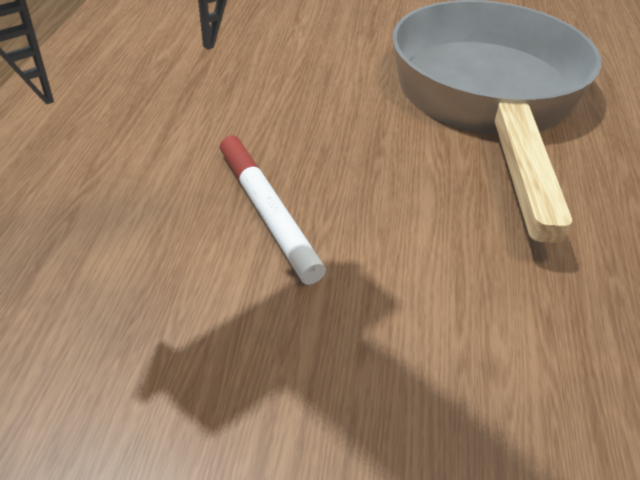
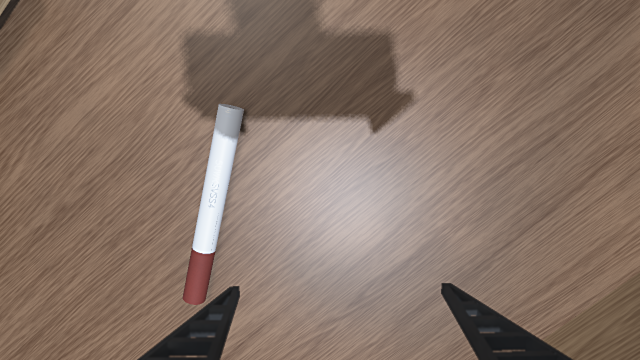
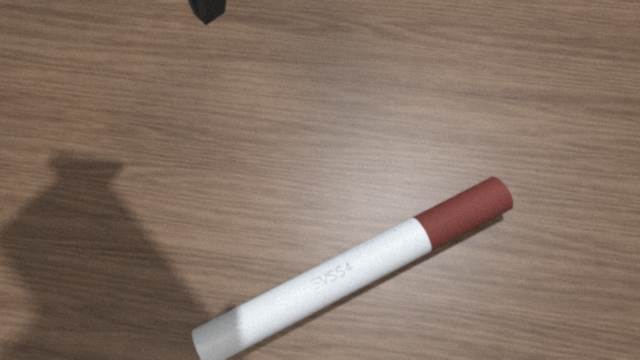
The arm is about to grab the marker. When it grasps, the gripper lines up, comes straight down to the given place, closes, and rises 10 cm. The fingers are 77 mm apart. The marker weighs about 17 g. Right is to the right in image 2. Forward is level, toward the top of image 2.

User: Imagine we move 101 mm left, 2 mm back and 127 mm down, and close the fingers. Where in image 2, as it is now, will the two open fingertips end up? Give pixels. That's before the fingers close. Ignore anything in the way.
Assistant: [121, 199] and [236, 198]

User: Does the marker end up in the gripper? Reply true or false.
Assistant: true
